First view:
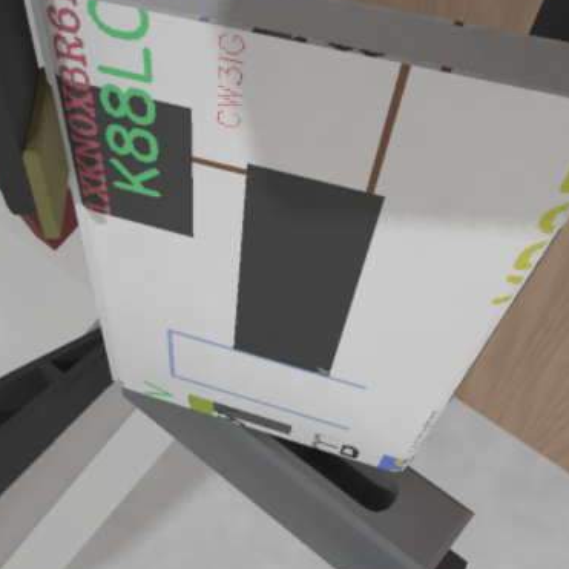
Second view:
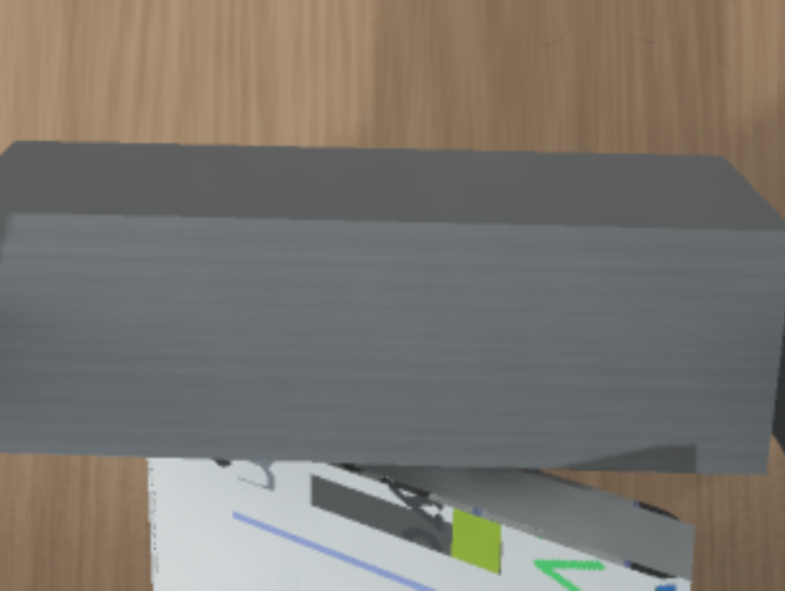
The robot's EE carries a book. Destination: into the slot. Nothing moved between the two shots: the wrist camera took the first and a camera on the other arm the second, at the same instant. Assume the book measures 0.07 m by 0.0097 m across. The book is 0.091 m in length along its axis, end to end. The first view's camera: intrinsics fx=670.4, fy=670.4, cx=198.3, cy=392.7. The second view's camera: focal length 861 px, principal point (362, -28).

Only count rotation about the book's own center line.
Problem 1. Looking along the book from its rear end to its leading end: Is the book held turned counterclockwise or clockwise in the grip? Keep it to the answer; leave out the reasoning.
Clockwise

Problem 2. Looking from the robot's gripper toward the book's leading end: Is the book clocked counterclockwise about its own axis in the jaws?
No

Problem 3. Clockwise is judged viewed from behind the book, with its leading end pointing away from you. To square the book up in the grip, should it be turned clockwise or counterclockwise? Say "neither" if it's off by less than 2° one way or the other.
Counterclockwise

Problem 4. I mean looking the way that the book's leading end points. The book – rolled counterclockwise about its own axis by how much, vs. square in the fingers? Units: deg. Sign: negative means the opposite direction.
-19.8

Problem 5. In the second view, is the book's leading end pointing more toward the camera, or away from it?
Toward
